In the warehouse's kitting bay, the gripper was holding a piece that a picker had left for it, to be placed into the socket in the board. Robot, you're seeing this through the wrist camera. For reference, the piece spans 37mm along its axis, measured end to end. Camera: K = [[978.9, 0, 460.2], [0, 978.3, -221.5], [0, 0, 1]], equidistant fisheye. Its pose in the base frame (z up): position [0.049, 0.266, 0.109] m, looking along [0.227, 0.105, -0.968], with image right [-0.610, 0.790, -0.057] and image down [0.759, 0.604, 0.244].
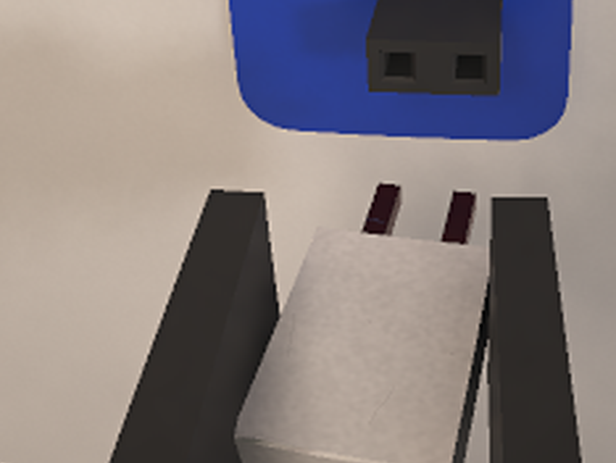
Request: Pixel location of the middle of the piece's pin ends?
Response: (427, 196)
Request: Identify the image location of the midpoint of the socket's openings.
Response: (433, 68)
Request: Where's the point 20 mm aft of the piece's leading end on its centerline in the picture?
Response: (387, 335)
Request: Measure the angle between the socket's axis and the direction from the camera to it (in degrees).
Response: 31
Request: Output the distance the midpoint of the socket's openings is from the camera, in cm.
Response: 11.1 cm
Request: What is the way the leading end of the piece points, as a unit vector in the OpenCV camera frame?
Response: [0.15, -0.30, 0.94]
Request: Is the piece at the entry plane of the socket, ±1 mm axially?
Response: no
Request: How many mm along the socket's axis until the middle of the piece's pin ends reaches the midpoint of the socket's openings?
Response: 12.3 mm
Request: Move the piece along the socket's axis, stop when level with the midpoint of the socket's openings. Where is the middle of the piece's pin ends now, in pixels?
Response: (436, 132)
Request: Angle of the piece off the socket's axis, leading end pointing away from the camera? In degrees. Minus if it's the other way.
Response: -4
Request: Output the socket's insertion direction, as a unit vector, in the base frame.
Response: [0.00, 0.00, -1.00]
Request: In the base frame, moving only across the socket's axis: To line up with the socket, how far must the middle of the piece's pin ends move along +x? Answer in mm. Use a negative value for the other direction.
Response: -6.8
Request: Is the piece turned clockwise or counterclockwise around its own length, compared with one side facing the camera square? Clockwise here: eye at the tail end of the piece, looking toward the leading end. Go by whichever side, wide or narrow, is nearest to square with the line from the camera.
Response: counterclockwise
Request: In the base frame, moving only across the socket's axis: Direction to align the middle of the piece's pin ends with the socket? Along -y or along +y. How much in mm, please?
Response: 5.6 mm -y
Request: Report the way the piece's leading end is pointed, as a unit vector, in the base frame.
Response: [-0.10, 0.04, -0.99]
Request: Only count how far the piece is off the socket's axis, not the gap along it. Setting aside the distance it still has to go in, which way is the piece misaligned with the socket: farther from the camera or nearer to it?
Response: Farther
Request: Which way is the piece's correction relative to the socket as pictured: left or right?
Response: Left
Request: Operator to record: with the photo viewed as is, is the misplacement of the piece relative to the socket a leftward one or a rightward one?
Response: Rightward
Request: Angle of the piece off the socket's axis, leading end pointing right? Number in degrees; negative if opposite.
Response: 5
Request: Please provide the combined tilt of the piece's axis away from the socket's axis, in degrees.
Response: 6
